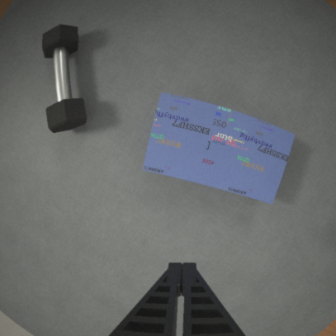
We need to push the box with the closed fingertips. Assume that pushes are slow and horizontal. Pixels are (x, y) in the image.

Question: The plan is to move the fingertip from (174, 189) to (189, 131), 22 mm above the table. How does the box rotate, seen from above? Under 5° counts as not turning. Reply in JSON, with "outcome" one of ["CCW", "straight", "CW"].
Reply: {"outcome": "CW"}

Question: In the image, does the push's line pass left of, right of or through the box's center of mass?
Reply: Left of it

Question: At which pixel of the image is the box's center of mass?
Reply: (218, 147)
